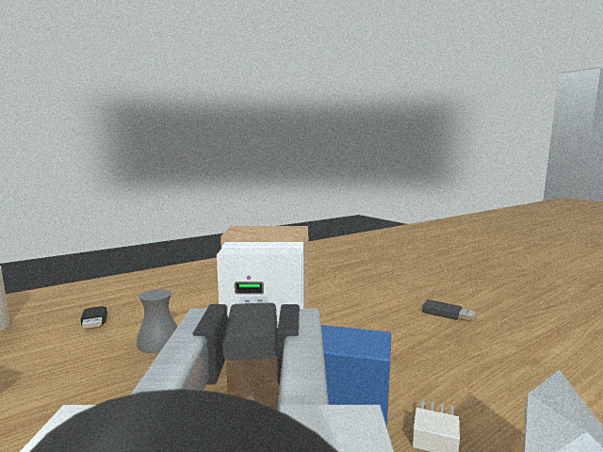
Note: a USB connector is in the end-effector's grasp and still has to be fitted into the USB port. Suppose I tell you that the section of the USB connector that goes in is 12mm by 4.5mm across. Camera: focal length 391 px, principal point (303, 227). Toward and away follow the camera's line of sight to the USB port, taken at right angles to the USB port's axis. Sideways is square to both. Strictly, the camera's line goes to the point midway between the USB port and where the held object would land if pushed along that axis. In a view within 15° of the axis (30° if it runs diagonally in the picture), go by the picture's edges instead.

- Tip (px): (254, 301)
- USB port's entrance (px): (249, 287)
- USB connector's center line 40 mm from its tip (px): (251, 344)
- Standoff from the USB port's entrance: 16 mm
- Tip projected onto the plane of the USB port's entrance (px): (258, 288)
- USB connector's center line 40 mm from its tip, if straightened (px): (239, 347)
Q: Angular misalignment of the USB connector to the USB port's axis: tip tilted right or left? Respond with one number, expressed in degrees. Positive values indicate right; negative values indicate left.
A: -5
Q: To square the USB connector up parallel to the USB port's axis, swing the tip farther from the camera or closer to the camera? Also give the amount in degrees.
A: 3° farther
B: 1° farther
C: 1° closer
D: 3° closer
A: D
